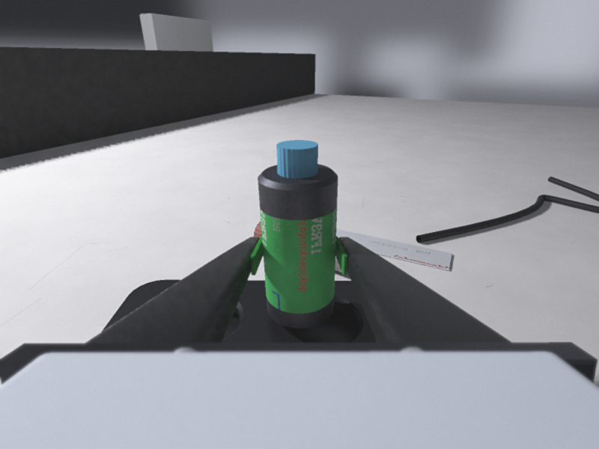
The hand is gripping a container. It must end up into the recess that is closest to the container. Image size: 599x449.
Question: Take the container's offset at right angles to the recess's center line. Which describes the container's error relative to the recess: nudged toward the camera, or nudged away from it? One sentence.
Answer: It's nudged away from the camera.
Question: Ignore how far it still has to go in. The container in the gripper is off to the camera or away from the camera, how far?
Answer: Away from the camera, 3 mm.
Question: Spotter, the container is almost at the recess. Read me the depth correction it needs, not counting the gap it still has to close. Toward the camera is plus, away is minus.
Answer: +3 mm
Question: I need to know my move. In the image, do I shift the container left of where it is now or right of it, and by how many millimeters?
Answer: Right of it, 13 mm
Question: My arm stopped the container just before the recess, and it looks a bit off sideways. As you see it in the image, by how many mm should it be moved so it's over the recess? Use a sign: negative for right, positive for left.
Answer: -13 mm
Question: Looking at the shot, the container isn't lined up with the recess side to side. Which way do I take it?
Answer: Right
